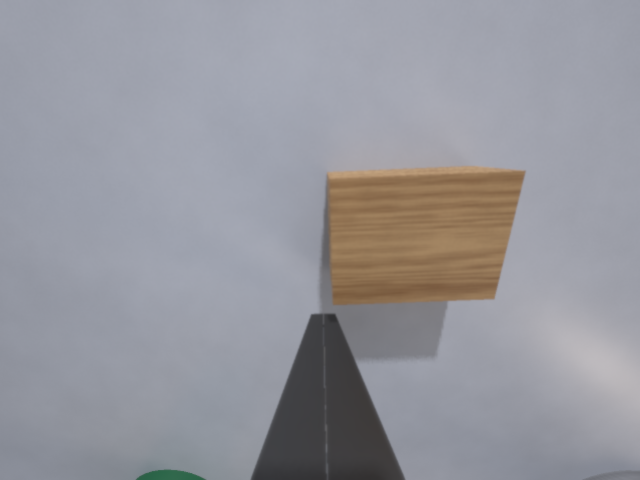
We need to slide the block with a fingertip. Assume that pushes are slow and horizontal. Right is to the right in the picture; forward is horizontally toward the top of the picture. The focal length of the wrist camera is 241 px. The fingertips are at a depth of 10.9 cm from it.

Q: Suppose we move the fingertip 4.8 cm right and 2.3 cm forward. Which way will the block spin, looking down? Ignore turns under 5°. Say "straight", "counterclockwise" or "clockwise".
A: counterclockwise
